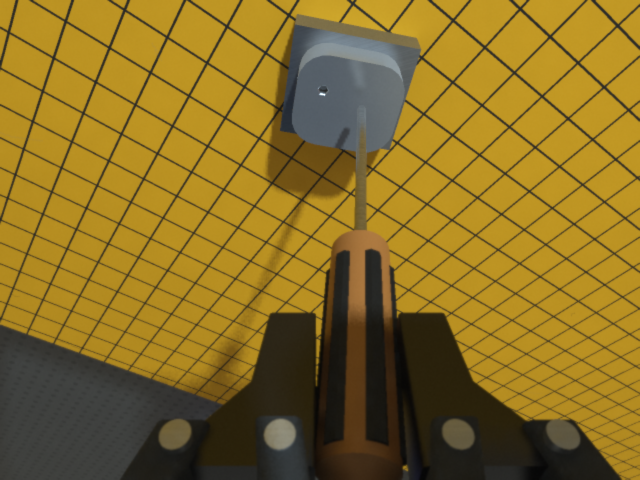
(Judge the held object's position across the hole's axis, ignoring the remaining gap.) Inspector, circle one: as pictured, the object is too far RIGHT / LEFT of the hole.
Right

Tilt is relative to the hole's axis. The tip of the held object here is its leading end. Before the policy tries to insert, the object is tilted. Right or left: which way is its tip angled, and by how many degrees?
Right, 3 degrees

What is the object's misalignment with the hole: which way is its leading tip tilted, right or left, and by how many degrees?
Right, 3 degrees

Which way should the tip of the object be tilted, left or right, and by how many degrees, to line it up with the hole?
Left, 3 degrees

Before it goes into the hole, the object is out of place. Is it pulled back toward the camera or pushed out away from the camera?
Pushed out

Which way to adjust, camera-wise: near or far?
Near.

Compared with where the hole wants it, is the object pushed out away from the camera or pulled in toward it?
Pushed out
